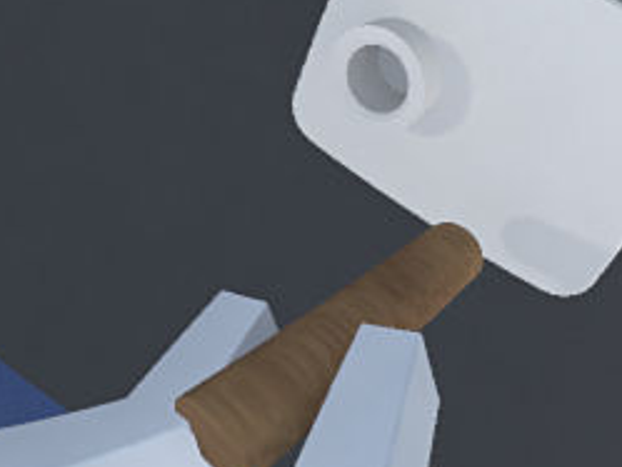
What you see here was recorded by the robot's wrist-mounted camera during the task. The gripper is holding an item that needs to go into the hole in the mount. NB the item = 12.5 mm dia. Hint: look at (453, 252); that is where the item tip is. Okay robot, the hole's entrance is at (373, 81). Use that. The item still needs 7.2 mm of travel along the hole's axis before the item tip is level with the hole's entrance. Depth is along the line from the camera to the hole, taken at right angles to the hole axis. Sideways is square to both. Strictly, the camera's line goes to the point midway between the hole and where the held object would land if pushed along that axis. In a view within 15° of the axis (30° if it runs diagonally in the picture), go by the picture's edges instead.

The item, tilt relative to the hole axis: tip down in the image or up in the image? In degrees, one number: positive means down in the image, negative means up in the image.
+10.6
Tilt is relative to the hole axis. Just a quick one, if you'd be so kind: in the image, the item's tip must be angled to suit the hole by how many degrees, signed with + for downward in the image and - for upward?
-10.6°
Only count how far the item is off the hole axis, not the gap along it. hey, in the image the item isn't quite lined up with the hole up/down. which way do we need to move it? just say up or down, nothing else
up
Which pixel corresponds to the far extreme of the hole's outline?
(354, 103)
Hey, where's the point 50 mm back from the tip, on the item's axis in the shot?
(277, 392)
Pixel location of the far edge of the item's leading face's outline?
(434, 267)
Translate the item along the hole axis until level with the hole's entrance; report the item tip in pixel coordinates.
(465, 233)
